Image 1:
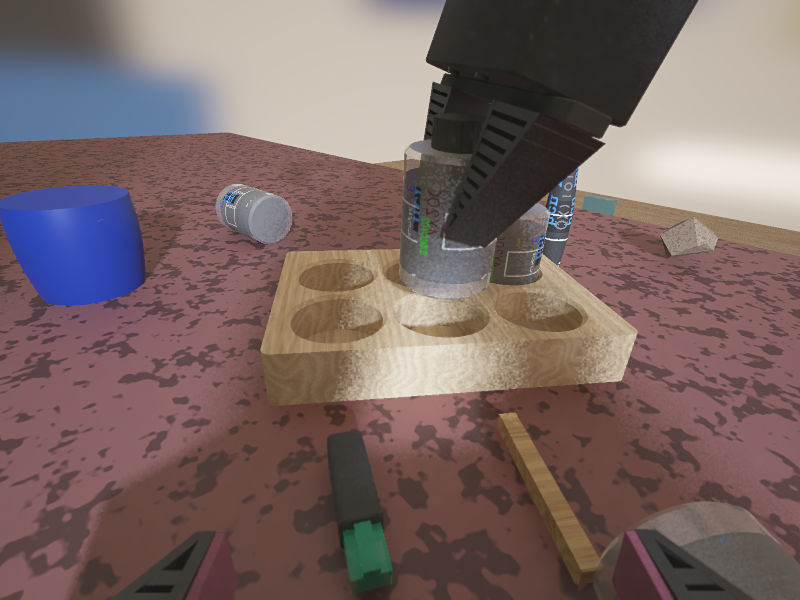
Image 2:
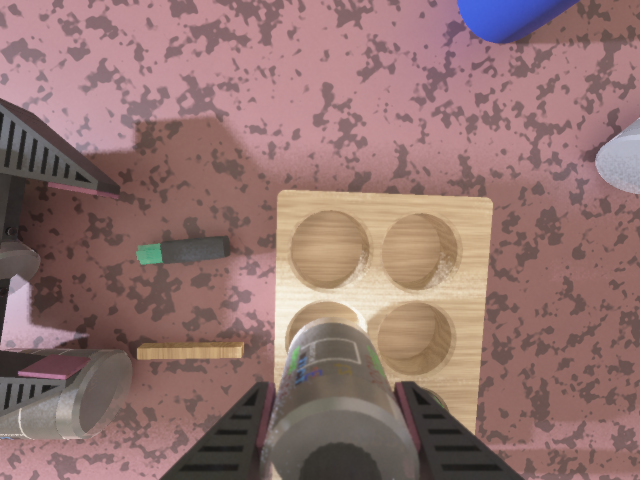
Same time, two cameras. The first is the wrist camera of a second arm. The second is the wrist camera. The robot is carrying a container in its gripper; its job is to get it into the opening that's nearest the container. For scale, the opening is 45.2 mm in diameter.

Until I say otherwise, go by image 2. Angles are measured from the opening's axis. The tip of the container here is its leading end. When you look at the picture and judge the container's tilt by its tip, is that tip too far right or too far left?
The tip is too far right.
